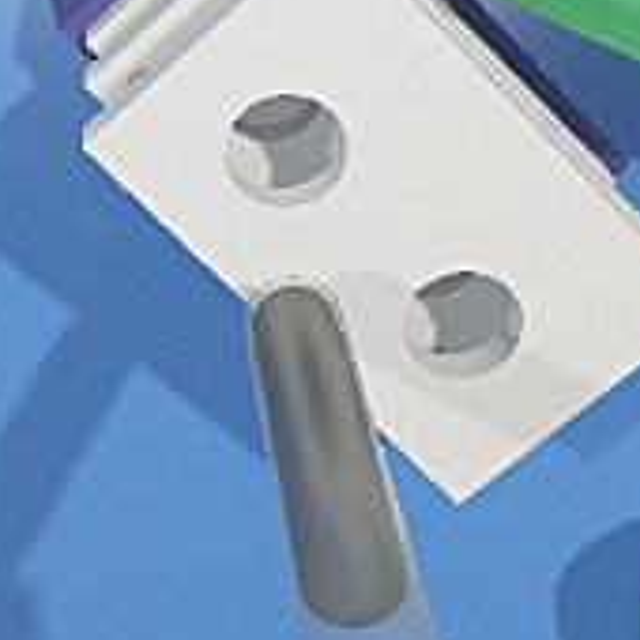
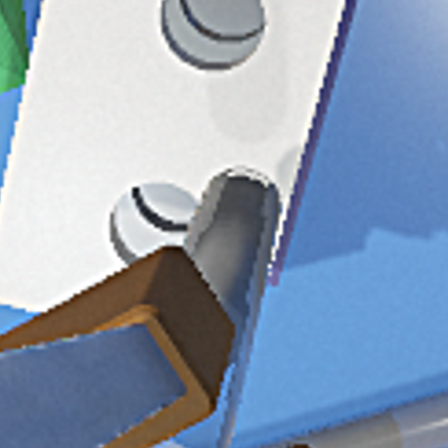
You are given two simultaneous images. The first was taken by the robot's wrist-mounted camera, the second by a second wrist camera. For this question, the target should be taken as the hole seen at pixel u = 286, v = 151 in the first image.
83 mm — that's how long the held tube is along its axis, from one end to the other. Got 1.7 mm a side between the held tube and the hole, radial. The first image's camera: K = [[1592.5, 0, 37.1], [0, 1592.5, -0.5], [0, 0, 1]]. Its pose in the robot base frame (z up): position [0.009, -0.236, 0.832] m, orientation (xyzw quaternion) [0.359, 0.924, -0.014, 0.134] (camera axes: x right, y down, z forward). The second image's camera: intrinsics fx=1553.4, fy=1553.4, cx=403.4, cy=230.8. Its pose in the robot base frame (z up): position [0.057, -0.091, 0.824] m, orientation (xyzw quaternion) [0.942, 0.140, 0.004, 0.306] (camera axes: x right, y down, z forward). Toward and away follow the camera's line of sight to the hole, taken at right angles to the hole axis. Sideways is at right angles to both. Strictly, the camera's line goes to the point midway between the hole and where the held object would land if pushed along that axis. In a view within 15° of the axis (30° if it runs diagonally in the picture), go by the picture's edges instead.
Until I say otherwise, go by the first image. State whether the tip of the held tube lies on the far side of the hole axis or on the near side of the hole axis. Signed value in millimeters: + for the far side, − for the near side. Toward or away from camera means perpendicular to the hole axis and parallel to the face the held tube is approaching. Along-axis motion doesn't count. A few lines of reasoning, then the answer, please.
The first image: tip at (292, 315), hole at (286, 151)
The second image: tip at (242, 204), hole at (159, 230)
Let g be the gap along the axis, d the offset away from the first image's camera, and s the offset to the right in the first image
s ≈ -3.9 mm
In the first image it looks 17.7 mm out along the axis: 0.4 g + 0.92 d + 0.02 s = 17.7
In the second image it looks -7.6 mm out along the axis: 0.34 g - 0.89 d - 0.32 s = -7.6
Solving: g = 11.5 mm, d = 14.3 mm
=> 14.3
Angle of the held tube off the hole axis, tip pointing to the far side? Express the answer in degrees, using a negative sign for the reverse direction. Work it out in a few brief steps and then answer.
If it were straight, the held tube would be seen about 29° from end-on
It's seen about 29° from end-on
Its rear end leans 29 - 29 = 0°
=> 0
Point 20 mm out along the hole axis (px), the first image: (307, 226)
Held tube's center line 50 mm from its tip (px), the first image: (360, 612)
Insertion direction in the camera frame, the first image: [0.04, -0.30, 0.95]
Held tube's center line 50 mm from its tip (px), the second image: (197, 347)
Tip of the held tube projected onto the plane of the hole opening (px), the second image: (249, 180)
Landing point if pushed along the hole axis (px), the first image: (281, 267)
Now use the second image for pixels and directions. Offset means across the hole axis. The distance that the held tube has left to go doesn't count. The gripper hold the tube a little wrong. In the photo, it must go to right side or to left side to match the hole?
Left side
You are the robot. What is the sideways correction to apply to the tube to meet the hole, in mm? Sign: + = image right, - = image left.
-9.2 mm
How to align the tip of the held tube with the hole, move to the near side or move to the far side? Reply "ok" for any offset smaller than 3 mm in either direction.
Far side
